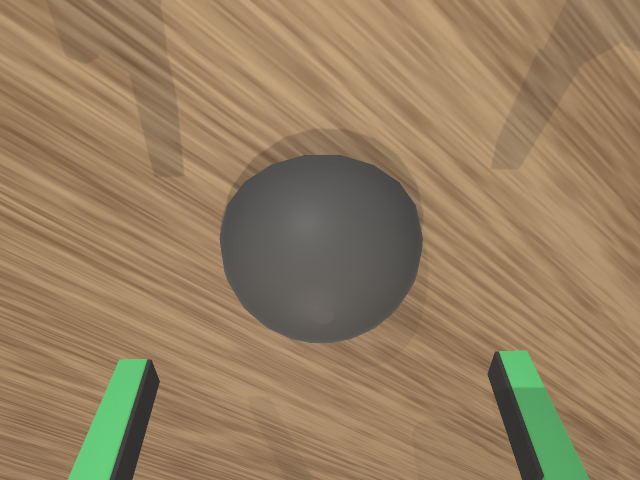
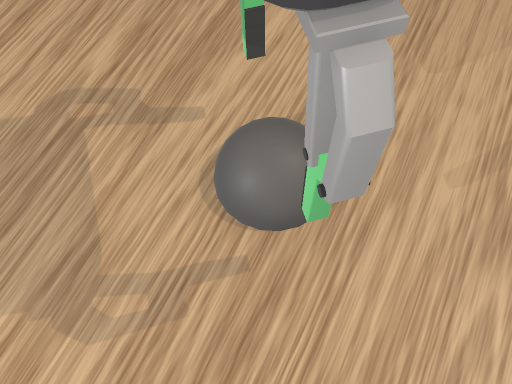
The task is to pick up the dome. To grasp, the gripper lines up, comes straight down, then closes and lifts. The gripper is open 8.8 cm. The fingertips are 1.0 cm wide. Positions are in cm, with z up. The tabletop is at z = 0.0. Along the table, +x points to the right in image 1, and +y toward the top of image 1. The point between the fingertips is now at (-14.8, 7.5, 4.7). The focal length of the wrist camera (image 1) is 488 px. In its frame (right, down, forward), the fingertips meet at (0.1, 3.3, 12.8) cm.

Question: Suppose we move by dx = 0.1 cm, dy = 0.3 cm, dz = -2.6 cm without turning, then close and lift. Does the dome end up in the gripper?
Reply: No.

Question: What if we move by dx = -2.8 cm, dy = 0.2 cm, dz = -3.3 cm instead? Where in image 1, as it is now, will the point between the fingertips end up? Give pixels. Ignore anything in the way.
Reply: (231, 275)

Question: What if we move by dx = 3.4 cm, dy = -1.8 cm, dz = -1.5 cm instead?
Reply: (432, 360)

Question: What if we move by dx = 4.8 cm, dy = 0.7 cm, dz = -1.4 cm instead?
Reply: (495, 307)

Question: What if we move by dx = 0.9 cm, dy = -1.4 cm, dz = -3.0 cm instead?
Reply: (348, 315)
